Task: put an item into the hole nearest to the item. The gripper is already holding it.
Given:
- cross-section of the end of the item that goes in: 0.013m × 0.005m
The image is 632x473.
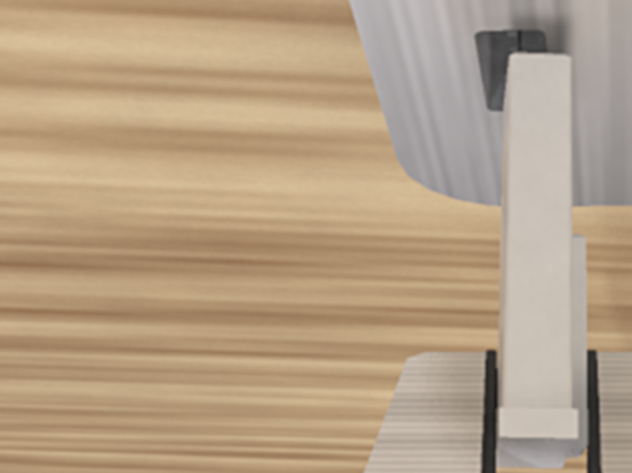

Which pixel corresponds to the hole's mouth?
(514, 72)
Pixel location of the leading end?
(535, 83)
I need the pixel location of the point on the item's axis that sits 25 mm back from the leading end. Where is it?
(533, 386)
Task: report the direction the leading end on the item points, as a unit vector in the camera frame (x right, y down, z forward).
[0.01, -0.89, 0.45]
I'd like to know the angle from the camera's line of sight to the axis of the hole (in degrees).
60 deg
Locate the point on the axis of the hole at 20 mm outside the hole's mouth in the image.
(511, 300)
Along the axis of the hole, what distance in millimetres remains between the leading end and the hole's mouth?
0.9 mm
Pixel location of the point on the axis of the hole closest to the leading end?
(514, 81)
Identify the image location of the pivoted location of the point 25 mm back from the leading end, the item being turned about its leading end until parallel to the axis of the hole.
(534, 377)
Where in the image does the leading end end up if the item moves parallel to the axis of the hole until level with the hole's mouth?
(535, 74)
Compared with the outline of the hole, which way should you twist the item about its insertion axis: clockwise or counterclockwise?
Twist it counterclockwise.
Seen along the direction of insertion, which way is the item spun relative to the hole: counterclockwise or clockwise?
It's spun clockwise.
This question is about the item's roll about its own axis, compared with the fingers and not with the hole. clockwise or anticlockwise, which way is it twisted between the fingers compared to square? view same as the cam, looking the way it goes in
clockwise
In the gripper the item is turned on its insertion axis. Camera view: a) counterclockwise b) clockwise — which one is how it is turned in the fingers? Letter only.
b
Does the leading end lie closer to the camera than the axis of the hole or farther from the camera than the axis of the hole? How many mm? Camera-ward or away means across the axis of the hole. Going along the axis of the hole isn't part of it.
Farther, 0.2 mm
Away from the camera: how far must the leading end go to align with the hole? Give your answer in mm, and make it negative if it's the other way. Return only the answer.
-0.2
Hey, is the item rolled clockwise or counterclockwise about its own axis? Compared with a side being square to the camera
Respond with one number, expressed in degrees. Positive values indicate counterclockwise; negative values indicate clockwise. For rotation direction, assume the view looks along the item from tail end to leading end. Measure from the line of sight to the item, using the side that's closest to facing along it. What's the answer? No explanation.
-3
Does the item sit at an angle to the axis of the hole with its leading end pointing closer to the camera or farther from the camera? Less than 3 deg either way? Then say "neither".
Closer
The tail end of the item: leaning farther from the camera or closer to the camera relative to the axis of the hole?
Farther
